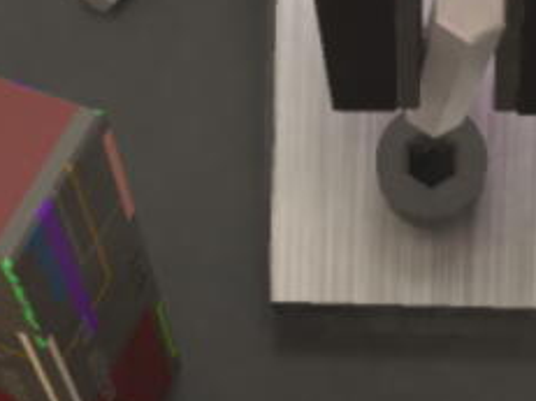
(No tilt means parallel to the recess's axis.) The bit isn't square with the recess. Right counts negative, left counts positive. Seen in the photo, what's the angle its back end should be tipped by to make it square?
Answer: 6°
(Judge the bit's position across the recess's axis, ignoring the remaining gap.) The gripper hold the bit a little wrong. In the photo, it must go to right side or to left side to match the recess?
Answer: Left side
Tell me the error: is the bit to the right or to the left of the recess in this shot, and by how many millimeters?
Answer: To the right, 0.7 millimeters
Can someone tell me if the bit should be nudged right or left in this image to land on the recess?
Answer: It should be nudged left.
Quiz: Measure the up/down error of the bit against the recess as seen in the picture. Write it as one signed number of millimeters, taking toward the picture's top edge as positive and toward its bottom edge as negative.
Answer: -1.6 mm
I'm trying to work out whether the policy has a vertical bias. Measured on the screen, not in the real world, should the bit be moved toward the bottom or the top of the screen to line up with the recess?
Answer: Top
